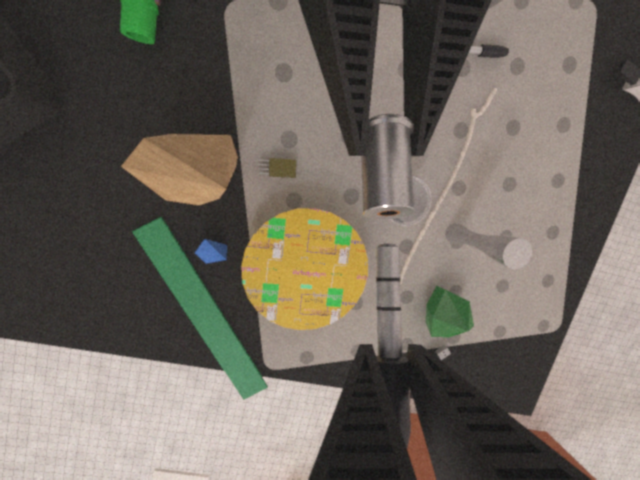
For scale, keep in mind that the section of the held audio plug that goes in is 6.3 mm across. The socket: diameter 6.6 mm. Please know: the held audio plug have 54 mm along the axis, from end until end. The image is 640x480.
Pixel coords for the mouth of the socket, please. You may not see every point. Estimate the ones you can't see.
(388, 213)

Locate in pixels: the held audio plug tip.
(387, 244)

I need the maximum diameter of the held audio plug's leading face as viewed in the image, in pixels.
16 px

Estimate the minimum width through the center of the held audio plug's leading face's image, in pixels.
2 px

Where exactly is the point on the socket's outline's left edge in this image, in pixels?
(379, 213)

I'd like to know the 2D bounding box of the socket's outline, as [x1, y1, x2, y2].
[379, 210, 397, 215]

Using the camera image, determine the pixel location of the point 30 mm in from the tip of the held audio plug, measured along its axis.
(390, 358)

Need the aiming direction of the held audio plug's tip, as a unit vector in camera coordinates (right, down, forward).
[0.00, -0.99, 0.13]

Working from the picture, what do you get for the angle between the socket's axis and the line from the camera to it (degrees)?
75 degrees

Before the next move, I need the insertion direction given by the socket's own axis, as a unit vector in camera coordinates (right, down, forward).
[-0.01, -0.98, 0.18]

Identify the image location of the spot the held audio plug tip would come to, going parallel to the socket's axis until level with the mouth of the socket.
(384, 187)

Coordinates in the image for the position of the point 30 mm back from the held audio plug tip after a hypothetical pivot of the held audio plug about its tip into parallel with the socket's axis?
(393, 360)

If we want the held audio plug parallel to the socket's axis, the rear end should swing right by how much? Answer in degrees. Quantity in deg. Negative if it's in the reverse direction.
1

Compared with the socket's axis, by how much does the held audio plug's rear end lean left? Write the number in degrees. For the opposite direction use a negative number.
1

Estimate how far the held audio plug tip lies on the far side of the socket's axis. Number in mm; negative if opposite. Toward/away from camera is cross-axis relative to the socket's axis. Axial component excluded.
-29

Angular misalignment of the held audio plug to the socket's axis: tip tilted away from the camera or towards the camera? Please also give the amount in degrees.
towards, 3 degrees

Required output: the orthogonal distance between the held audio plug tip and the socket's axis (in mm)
29 mm
